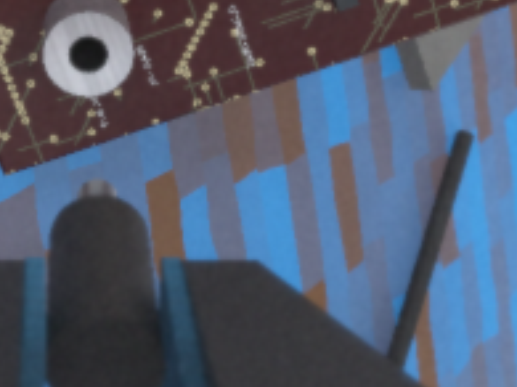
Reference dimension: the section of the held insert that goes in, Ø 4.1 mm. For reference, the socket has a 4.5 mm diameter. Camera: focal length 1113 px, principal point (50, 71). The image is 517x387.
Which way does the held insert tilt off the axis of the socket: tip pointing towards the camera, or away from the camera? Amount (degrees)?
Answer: 2.5° away
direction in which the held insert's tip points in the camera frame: [0.02, -0.34, 0.94]
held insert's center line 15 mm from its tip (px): (100, 271)
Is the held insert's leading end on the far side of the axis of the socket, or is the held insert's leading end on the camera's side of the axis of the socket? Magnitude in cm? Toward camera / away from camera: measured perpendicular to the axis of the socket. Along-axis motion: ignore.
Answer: 0.41 cm to the far side
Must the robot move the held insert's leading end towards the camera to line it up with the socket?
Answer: yes
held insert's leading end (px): (97, 196)
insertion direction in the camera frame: [0.00, -0.38, 0.93]
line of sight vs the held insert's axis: 26.1°
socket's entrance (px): (88, 54)
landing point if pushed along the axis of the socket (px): (88, 85)
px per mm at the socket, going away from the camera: 7.5
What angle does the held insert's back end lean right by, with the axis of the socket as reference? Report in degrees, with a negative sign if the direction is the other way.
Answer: -1.0
